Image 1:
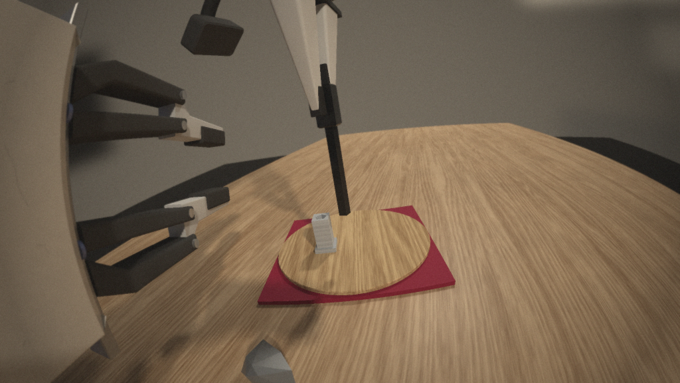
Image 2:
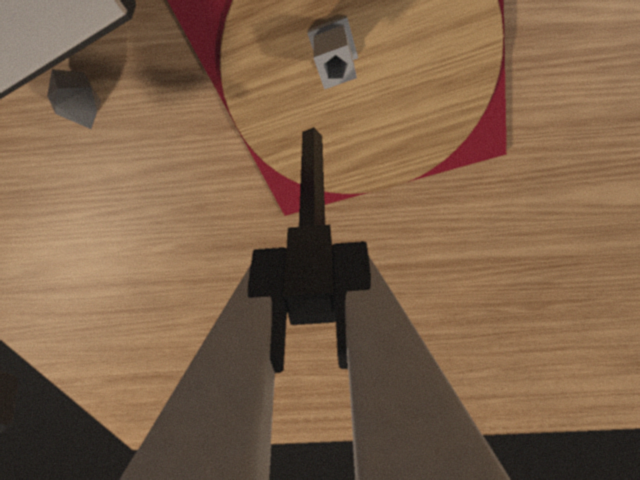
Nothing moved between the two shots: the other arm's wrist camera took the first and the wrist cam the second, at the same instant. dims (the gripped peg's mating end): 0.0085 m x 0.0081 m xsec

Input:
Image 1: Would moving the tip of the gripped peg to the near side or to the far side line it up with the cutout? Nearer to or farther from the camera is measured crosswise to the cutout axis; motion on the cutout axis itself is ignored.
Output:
Far side
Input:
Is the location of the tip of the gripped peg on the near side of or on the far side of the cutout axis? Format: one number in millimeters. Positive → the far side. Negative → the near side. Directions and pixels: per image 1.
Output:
-20
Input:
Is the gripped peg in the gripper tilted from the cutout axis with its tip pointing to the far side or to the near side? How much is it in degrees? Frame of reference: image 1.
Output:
0 degrees
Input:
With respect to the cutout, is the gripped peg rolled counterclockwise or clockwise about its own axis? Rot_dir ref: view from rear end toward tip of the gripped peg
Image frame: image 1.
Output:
Clockwise
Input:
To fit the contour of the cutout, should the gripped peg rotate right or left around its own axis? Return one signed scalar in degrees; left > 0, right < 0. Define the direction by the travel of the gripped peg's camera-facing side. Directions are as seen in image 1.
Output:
-14
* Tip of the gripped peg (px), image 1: (344, 213)
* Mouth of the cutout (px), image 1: (320, 216)
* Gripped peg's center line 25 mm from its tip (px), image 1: (338, 179)
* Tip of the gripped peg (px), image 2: (311, 136)
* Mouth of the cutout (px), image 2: (335, 68)
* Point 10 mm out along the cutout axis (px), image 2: (336, 78)
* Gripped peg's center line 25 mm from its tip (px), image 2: (311, 171)
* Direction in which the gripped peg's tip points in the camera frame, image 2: [-0.01, -0.70, 0.72]
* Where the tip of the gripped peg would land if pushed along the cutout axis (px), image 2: (311, 127)
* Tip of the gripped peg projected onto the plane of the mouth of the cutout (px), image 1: (345, 223)
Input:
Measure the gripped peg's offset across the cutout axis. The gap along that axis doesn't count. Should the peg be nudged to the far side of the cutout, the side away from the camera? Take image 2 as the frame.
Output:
No
